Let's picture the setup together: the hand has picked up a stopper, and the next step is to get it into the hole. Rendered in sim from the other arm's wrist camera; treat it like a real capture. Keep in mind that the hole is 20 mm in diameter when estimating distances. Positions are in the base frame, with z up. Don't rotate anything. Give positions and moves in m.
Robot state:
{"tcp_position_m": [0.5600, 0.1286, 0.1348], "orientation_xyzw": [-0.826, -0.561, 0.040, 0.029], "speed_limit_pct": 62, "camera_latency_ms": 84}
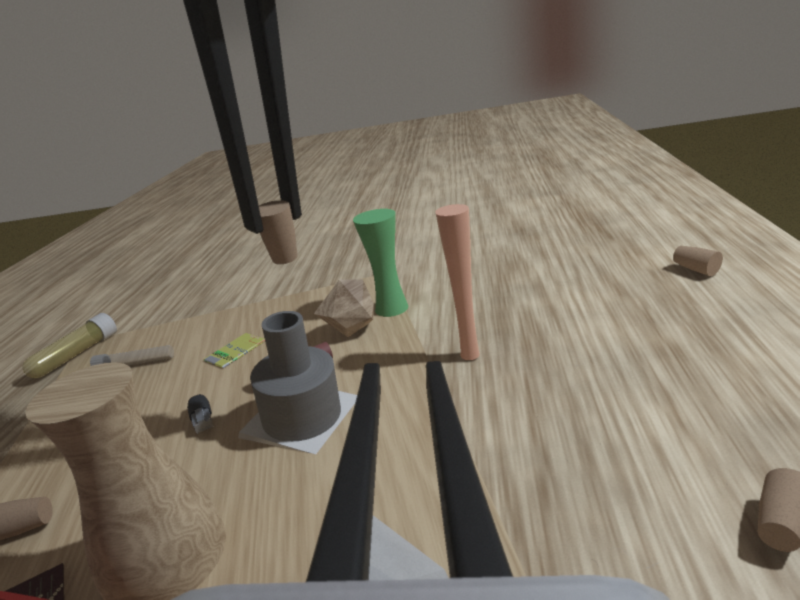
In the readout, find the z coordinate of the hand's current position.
0.1348 m

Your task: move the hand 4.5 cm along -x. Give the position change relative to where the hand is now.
[-0.0450, 0.0000, 0.0000]

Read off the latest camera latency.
84 ms
